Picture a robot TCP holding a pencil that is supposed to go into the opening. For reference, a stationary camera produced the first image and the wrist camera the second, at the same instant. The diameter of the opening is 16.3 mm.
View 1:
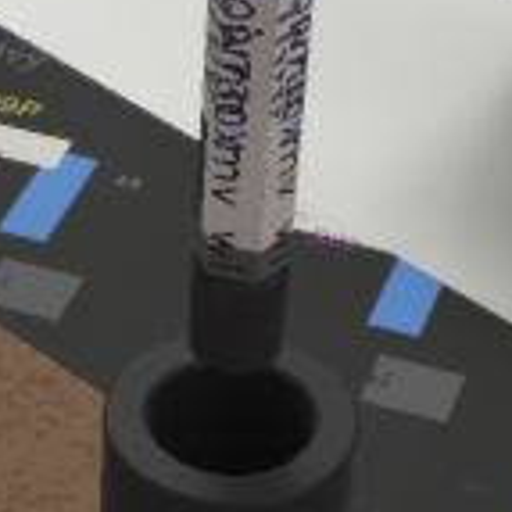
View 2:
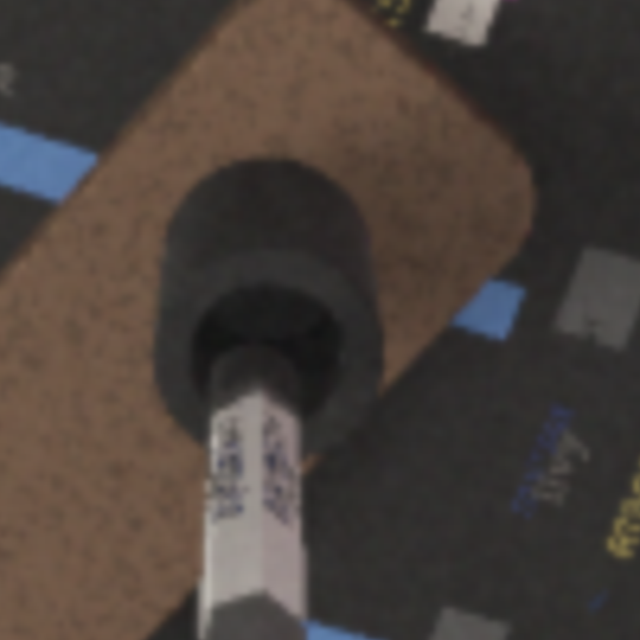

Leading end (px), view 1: (234, 348)
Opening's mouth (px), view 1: (231, 414)
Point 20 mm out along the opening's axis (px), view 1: (240, 253)
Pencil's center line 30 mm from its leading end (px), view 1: (253, 91)
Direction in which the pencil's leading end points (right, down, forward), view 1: [-0.05, 0.77, 0.63]
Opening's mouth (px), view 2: (268, 359)
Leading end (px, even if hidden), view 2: (253, 382)
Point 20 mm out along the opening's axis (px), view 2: (269, 427)
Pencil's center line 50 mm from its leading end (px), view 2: (252, 578)
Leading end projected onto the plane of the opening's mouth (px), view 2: (253, 359)
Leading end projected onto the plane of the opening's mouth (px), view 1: (231, 403)
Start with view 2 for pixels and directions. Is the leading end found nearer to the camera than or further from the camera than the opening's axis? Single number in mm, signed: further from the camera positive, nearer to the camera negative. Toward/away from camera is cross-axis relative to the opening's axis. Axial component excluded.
0.0
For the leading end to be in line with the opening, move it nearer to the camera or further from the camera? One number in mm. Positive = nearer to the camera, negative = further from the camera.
0.0
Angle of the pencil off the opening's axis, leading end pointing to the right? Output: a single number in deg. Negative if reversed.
0
